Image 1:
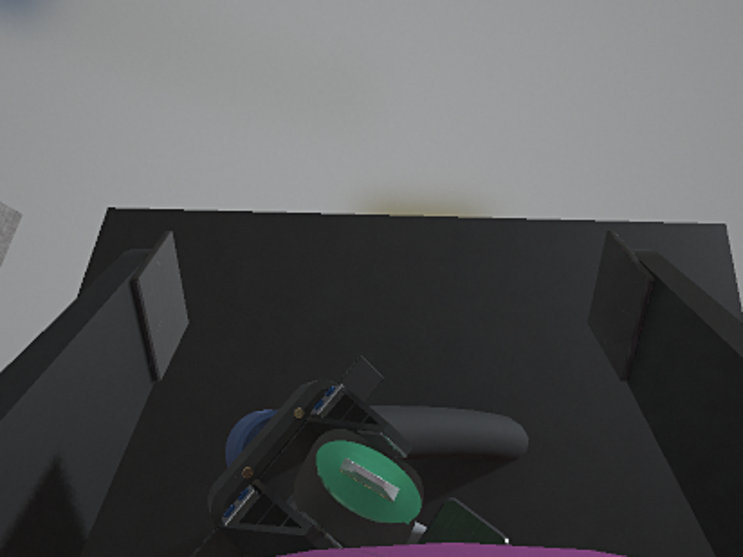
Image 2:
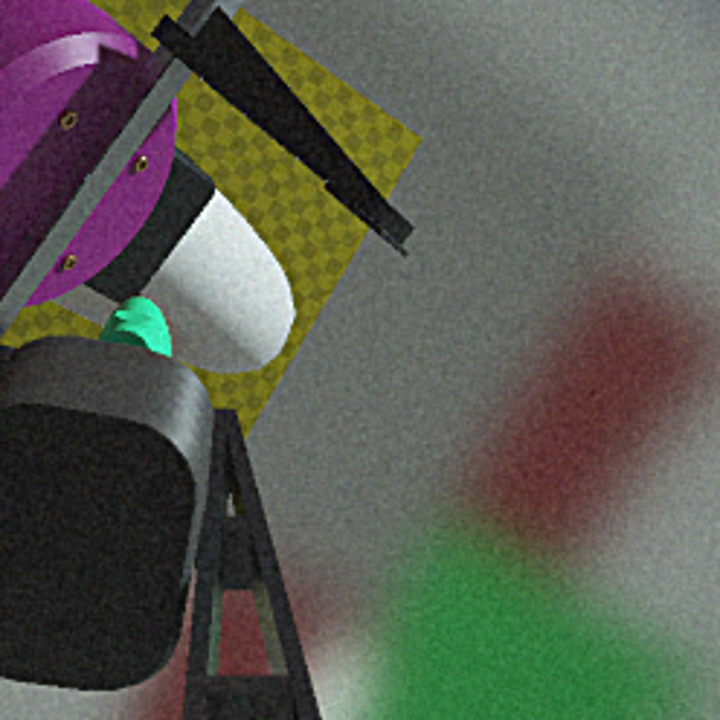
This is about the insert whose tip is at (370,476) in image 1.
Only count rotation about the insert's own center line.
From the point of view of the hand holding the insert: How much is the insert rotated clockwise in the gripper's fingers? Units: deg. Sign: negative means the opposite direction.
11

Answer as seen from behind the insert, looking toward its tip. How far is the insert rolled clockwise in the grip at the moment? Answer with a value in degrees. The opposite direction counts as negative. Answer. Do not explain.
11

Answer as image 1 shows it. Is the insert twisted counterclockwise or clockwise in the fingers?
counterclockwise

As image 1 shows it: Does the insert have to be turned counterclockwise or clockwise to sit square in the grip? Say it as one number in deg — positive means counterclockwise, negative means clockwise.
-11
